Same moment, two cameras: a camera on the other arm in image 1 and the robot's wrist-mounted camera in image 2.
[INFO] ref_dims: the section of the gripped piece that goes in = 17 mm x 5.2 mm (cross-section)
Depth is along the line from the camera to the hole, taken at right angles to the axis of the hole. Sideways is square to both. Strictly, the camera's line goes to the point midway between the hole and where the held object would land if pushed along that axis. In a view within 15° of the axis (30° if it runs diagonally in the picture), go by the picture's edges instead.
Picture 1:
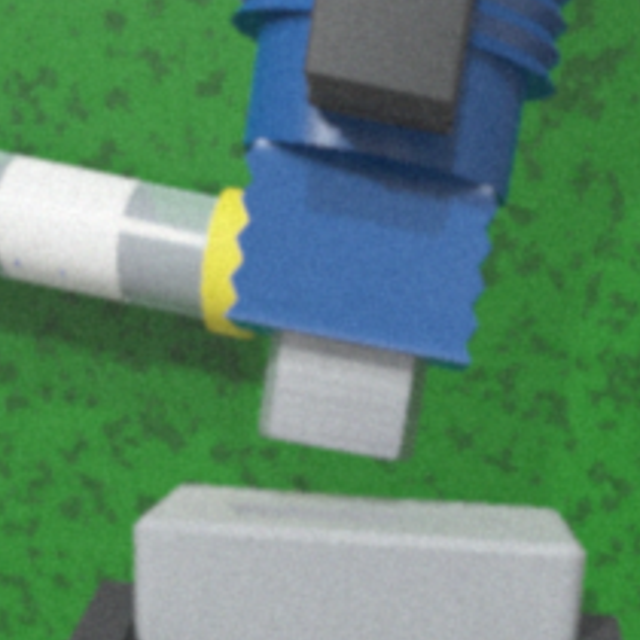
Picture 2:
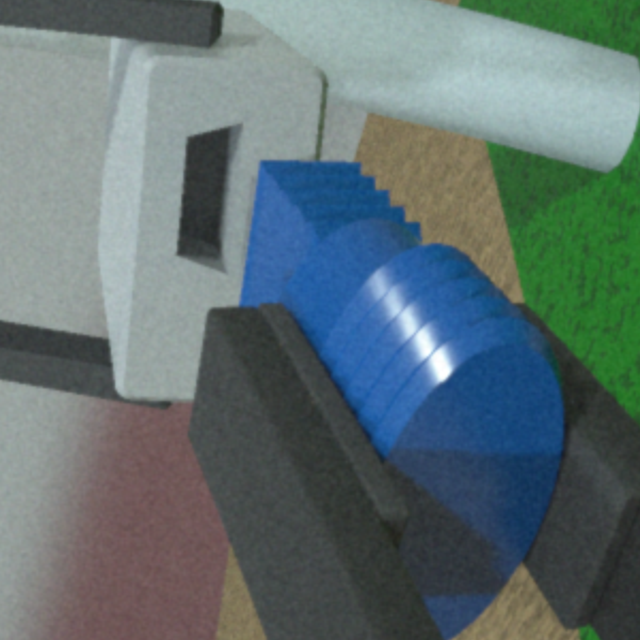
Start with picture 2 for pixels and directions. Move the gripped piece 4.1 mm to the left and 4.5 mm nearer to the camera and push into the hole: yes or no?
No. Tilt the gripped piece's rear end 3.1° to the left and 9.6° nearer to the camera, pivoting on its leading end. Then make that move, and push it straight in.
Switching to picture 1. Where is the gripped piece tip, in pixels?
(334, 448)
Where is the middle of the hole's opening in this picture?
(314, 513)
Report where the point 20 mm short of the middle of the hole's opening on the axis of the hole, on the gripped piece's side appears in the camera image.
(321, 313)
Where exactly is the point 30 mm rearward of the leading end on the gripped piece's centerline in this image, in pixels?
(379, 158)
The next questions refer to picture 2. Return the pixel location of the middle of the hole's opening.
(208, 198)
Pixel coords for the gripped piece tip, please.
(264, 228)
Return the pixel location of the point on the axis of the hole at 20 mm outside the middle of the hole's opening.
(235, 253)
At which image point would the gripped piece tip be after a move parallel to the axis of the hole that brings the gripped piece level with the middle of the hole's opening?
(255, 212)
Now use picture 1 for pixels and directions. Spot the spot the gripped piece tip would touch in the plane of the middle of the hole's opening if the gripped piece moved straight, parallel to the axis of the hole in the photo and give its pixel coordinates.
(332, 504)
